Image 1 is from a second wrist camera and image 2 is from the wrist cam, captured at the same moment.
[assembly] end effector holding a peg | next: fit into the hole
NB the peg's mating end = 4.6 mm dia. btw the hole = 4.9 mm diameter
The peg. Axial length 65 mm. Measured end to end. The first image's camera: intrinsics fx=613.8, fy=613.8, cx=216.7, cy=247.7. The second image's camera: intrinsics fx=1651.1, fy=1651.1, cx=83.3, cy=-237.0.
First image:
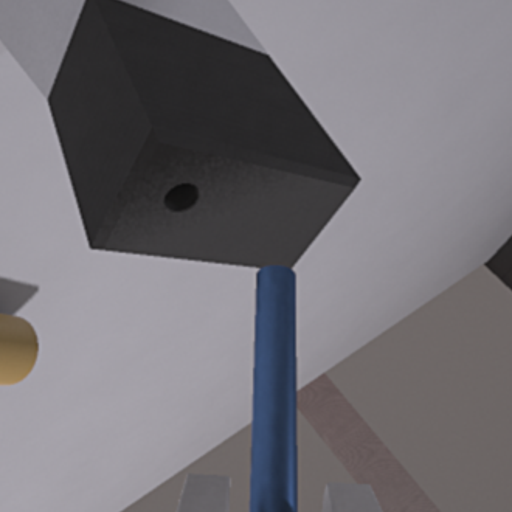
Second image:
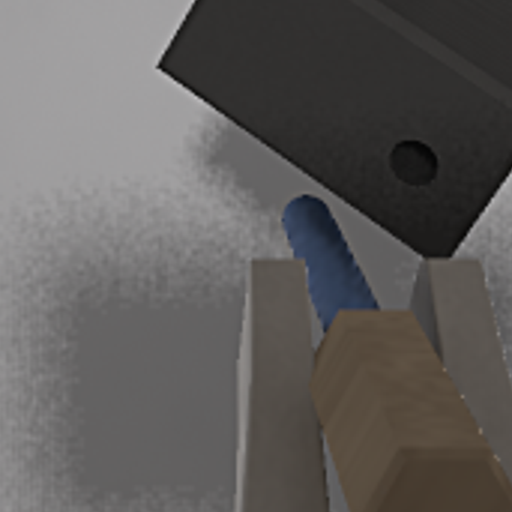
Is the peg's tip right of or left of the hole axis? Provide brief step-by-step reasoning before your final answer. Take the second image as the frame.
Tip at [307, 220], hole at [413, 164]
Gap along the axis ≈ 16.1 mm
Pushed straight in, it lands at [351, 156]
Its miss has a component of 63.3 px left
Scale that way ≈ 9.86 px/mm
Offset = 63.3 / 9.86 = 6.4 mm
Answer: Left
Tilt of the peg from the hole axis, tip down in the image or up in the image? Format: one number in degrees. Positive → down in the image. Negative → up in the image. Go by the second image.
10
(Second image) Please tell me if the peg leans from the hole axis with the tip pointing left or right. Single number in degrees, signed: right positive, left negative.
-22
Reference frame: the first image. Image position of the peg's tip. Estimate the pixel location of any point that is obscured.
[275, 275]
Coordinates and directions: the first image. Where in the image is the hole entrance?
[182, 198]
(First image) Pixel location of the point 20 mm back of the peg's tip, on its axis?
[274, 450]
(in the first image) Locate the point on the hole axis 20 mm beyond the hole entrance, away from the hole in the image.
[236, 317]
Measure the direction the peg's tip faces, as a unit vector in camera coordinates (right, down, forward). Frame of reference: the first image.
[0.06, -0.86, 0.51]
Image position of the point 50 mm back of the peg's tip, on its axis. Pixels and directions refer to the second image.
[399, 425]
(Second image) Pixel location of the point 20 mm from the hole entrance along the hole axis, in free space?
[364, 246]
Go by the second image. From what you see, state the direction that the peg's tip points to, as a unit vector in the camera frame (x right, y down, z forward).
[0.02, 0.02, 1.00]
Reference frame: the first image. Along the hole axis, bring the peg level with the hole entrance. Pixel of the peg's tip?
[228, 185]
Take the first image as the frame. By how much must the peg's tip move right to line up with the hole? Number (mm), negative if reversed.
-6.2
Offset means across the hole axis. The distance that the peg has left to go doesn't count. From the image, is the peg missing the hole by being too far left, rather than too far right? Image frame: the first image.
No
